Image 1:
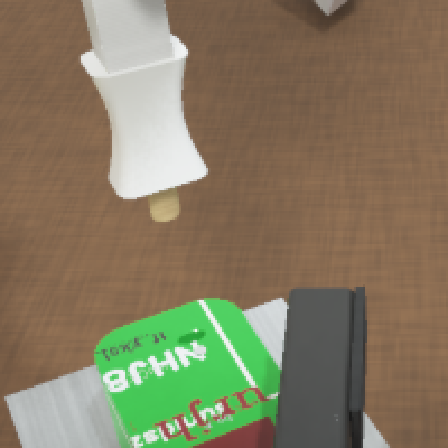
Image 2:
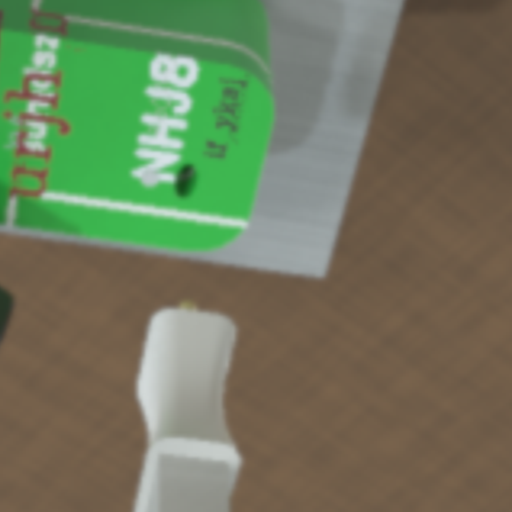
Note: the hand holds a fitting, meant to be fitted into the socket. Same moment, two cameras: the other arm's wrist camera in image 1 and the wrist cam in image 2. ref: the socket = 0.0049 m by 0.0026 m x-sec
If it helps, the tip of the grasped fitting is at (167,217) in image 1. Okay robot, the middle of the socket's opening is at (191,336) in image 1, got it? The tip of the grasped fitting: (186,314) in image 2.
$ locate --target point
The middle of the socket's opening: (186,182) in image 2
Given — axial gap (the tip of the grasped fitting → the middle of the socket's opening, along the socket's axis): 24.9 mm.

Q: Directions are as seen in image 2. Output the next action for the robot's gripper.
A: It's lined up and straight, so push it straight in.

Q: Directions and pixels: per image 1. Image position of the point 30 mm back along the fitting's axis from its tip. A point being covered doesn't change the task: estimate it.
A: (130,37)

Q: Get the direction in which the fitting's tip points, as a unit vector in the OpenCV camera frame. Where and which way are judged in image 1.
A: [0.02, 0.78, 0.63]

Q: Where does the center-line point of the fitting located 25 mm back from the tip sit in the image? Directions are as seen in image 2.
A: (185,474)

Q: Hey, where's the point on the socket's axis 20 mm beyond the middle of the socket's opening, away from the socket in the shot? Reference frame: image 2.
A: (186,286)

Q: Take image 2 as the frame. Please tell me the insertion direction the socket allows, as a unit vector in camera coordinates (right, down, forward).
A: [0.00, -0.73, 0.68]

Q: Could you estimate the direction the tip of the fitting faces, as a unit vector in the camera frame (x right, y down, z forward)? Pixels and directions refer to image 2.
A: [0.00, -0.73, 0.68]

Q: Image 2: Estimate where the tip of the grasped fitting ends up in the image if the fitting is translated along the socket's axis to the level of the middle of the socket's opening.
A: (186,181)

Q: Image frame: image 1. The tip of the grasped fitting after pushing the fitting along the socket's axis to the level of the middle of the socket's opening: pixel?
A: (191,336)
